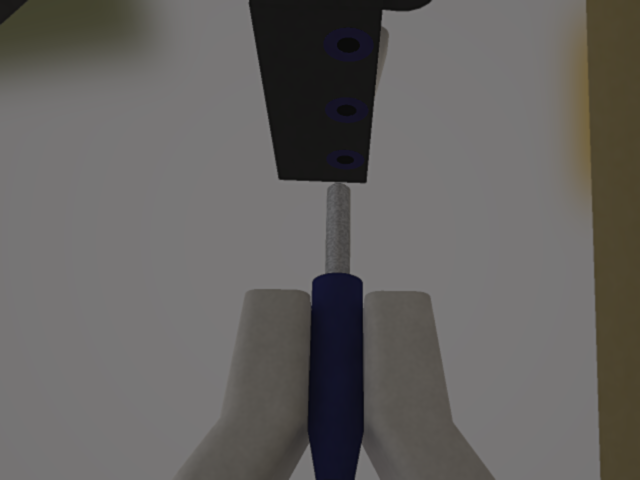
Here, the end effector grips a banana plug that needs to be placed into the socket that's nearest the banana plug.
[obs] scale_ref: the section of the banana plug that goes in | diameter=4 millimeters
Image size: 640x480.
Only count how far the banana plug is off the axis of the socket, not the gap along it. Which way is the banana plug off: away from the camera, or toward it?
away
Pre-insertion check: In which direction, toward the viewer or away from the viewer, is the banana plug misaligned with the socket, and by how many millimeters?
Away from the viewer, 2.8 mm
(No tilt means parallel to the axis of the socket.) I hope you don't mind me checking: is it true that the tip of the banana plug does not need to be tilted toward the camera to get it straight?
No
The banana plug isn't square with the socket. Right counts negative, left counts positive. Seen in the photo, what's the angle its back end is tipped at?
-2°
